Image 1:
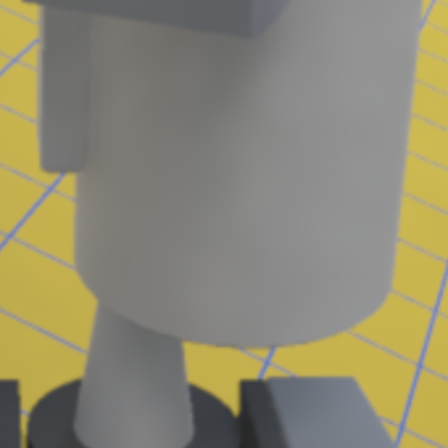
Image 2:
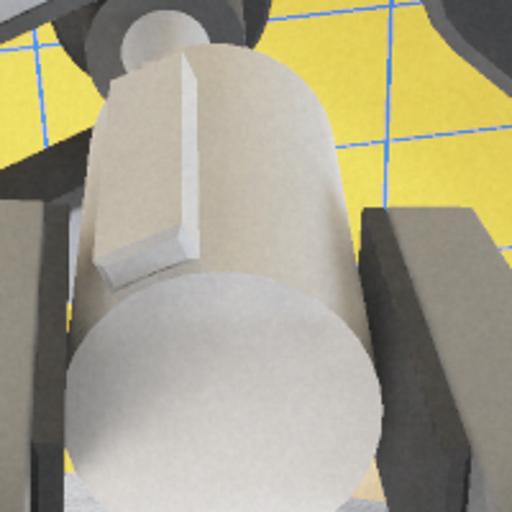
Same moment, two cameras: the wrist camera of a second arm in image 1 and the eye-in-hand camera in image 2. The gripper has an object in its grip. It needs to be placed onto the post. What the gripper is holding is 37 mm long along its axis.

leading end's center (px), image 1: (231, 263)
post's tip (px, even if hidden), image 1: (138, 280)
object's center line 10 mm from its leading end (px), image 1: (241, 114)
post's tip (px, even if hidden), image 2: (170, 96)
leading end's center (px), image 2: (212, 156)
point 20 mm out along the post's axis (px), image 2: (182, 202)
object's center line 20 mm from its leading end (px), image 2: (216, 278)
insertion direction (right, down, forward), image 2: [-0.02, -0.29, 0.96]
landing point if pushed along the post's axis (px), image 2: (211, 153)
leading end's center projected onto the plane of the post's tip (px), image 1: (231, 273)

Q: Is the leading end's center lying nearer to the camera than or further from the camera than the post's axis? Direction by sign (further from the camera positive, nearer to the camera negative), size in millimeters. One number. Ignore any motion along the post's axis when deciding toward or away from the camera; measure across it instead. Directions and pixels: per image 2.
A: 5

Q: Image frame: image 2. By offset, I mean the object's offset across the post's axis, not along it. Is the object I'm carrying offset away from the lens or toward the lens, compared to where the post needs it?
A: It's offset away from the lens.

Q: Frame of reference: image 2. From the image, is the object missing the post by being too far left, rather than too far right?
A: No

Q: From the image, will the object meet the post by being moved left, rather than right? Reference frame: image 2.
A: Yes

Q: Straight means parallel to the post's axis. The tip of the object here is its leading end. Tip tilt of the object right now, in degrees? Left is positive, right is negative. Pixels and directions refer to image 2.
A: -3°

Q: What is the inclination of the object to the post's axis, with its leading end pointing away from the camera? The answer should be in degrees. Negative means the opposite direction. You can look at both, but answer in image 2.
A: -1

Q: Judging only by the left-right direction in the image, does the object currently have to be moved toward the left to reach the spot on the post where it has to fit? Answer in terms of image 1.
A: Yes

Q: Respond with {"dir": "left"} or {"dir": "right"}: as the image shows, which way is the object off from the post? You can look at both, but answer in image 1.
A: {"dir": "right"}
